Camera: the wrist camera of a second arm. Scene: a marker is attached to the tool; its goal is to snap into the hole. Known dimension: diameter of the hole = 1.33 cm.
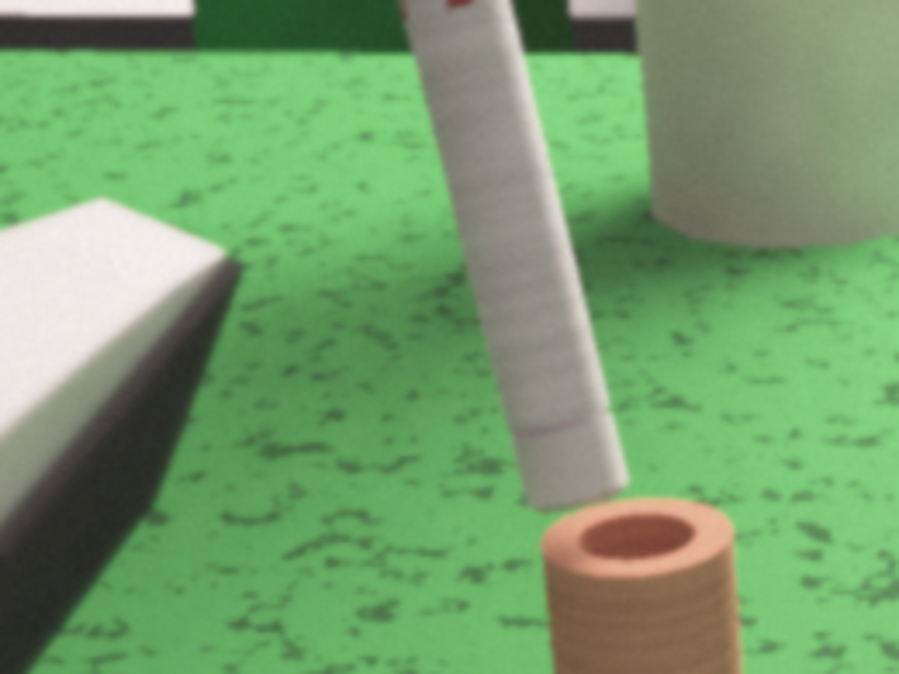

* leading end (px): [580, 502]
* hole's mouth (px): [636, 536]
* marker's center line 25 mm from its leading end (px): [524, 282]
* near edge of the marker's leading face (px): [578, 508]
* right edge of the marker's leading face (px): [621, 492]
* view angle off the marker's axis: 84°
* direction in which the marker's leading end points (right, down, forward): [0.23, 0.97, 0.11]
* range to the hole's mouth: 31.6 cm
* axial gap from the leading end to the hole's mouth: 4.9 mm

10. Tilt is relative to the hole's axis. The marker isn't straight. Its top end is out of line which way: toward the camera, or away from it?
away

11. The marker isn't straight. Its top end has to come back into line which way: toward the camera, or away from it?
toward

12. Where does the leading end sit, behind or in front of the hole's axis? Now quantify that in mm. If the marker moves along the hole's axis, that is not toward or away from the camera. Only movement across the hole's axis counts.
in front, 0.6 mm

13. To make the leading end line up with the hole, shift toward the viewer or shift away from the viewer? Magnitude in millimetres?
away, 0.6 mm

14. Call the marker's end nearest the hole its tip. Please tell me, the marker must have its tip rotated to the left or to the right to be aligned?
To the left.
